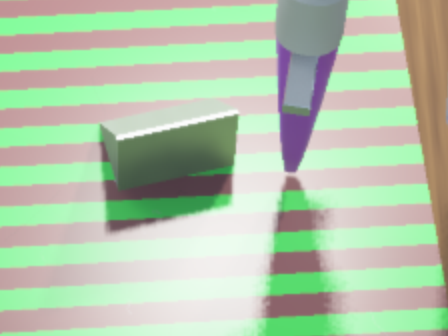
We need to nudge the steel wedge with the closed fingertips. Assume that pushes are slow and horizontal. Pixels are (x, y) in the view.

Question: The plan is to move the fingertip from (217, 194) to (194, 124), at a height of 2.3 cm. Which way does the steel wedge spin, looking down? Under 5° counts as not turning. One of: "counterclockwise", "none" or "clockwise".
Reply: counterclockwise
